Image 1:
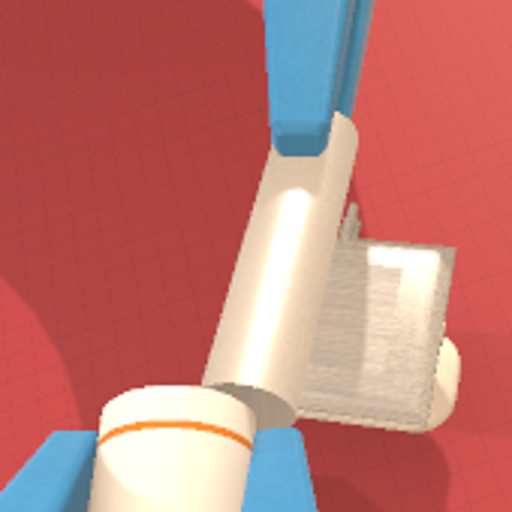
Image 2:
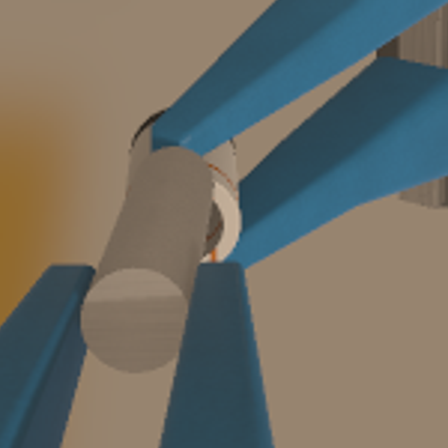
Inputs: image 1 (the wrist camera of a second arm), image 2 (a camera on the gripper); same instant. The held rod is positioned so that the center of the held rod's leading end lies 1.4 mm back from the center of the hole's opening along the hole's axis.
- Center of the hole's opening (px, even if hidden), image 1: (179, 417)
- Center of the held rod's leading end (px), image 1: (246, 409)
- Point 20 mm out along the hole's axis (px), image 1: (192, 284)
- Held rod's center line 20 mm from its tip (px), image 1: (278, 284)
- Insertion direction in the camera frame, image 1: [0.01, 0.79, -0.61]
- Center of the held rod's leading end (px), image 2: (174, 185)
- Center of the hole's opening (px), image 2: (181, 226)
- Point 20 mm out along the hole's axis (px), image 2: (180, 295)
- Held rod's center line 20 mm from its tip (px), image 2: (161, 230)
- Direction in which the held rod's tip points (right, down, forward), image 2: [-0.02, -0.12, 0.99]
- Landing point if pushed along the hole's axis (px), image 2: (174, 181)
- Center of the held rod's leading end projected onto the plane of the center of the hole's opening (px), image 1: (245, 418)

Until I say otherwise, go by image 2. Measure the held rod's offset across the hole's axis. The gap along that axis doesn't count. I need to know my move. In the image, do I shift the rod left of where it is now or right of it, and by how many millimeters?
Right of it, 1.4 mm

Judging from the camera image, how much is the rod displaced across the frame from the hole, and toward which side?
1.4 mm toward the left

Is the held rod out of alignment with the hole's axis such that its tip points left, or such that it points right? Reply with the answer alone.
Right

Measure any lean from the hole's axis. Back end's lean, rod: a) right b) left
b

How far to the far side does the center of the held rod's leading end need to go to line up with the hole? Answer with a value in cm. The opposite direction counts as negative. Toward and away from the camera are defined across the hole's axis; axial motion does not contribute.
0.85

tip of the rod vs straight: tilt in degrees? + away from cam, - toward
+10°

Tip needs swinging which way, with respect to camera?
Toward the camera.
